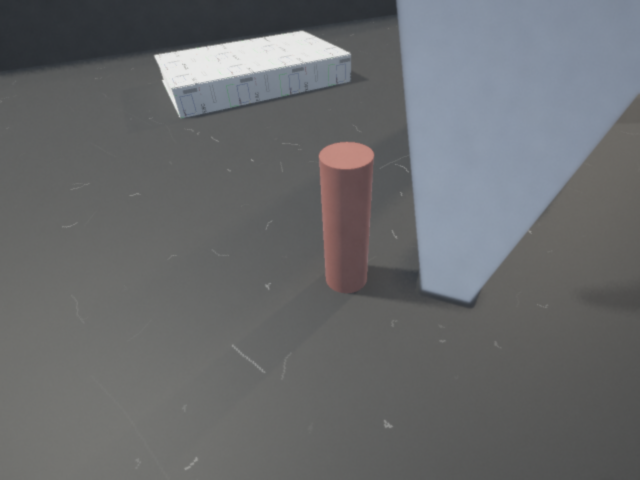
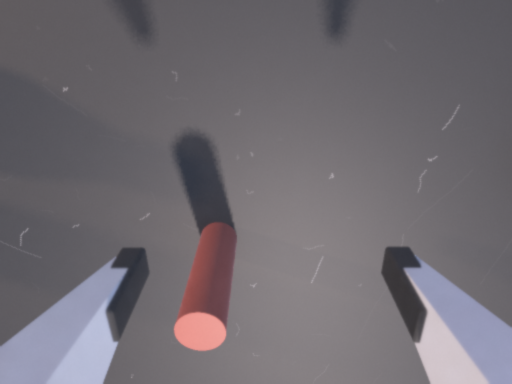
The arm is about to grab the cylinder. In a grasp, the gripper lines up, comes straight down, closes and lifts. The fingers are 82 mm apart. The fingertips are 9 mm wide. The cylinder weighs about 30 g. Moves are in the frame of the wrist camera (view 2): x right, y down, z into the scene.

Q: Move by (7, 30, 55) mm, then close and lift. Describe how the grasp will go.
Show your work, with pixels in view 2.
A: Open fingertips: (195, 299) and (358, 299)
Their height above the table: 55 mm
Way in: a finger hits the cylinder at (180, 341).
Answer: A finger hits the cylinder on the way in.

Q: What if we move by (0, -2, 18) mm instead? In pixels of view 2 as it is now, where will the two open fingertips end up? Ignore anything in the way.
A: (160, 247) and (365, 247)

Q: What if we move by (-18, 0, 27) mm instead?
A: (125, 248) and (317, 247)

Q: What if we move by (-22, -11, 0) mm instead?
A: (84, 230) and (318, 229)

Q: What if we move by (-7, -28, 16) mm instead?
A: (143, 183) and (351, 181)

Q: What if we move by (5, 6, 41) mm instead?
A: (186, 256) and (362, 255)

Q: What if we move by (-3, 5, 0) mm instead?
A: (139, 273) and (373, 273)

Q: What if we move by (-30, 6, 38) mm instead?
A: (107, 258) and (286, 258)

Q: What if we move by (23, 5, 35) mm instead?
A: (222, 255) and (405, 255)
